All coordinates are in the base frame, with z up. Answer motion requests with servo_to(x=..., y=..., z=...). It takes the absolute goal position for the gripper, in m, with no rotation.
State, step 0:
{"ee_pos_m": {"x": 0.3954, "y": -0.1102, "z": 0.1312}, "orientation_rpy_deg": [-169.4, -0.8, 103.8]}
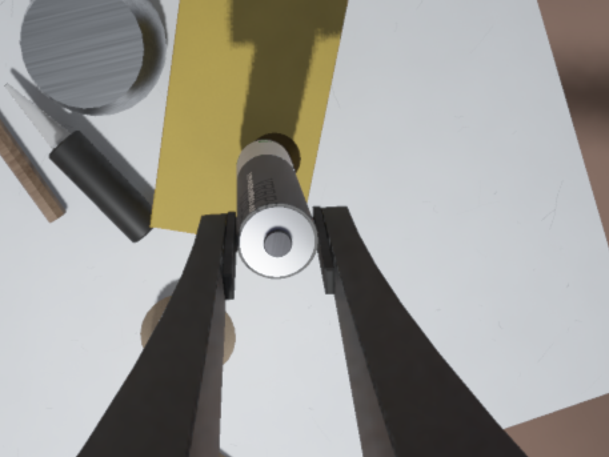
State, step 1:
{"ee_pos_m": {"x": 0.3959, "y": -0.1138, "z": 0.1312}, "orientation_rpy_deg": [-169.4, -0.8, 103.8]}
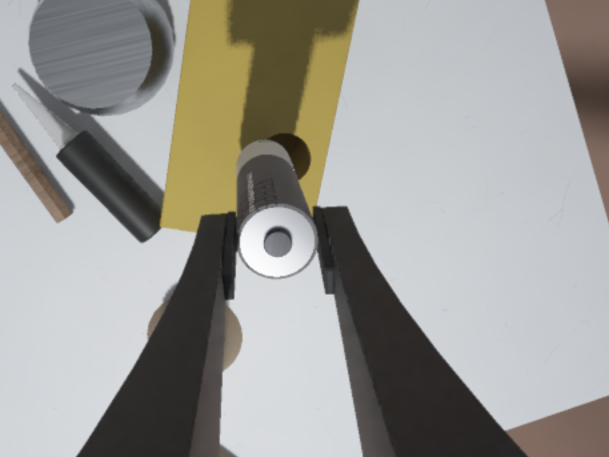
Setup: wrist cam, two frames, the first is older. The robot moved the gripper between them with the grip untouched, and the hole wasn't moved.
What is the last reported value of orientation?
[-169.4, -0.8, 103.8]

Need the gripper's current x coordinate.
0.3959 m

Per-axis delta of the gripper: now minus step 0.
{"x": 0.0005, "y": -0.0036, "z": 0.0000}
